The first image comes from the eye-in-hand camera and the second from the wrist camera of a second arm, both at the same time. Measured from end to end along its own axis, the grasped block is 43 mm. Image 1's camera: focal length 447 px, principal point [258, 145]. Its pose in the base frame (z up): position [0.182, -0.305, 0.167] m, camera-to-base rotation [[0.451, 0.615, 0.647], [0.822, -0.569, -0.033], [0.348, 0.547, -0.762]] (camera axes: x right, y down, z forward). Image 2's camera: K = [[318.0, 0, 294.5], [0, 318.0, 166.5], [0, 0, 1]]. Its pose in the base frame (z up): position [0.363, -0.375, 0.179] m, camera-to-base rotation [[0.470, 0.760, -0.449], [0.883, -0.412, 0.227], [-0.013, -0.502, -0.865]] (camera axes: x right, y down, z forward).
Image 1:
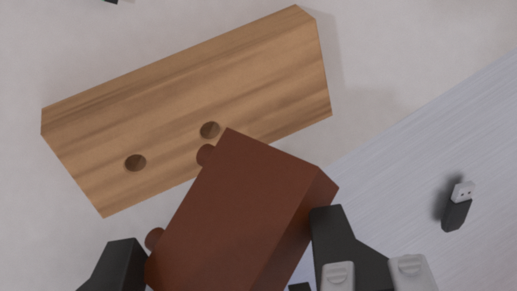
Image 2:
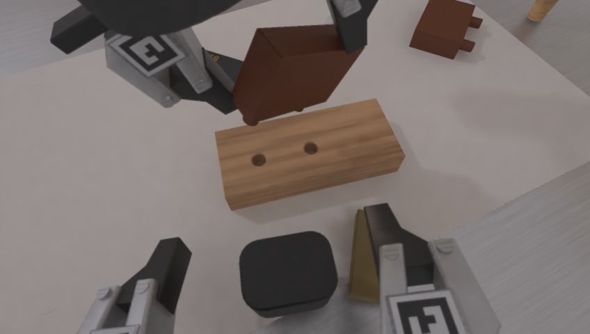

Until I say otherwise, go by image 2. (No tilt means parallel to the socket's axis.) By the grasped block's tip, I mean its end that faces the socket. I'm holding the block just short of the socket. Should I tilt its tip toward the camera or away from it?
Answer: Away from the camera.
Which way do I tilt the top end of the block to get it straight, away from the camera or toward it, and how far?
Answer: Toward the camera, 4 degrees
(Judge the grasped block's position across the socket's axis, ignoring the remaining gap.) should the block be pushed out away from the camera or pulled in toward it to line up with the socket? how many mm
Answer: pulled in toward the camera, 3.8 mm
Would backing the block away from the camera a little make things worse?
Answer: Yes
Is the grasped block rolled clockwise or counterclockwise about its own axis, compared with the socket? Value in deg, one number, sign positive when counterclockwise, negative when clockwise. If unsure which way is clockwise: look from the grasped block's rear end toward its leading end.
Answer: +24
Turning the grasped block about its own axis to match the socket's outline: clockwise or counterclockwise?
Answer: Clockwise
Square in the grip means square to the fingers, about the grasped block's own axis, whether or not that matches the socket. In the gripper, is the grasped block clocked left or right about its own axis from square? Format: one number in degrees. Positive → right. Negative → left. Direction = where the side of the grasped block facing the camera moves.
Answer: +23
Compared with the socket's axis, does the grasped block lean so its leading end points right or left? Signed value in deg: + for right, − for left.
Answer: -26
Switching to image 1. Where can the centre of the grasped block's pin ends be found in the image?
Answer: [179, 195]
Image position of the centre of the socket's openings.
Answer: [173, 147]
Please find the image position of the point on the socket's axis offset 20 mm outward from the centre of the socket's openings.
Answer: [185, 180]
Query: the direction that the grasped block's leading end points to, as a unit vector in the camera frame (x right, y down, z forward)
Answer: [-0.72, -0.32, 0.62]
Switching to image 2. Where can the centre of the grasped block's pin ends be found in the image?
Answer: [274, 113]
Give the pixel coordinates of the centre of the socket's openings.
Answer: [285, 153]
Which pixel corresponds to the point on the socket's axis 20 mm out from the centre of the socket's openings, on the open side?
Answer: [283, 132]
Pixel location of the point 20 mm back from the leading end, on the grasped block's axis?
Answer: [291, 82]
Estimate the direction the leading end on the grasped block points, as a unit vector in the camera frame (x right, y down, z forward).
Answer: [-0.43, 0.54, 0.73]
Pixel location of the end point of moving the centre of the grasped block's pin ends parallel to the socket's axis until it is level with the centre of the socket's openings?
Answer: [278, 148]
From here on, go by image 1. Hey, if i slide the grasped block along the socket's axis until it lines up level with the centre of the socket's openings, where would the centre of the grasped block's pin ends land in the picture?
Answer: [161, 142]
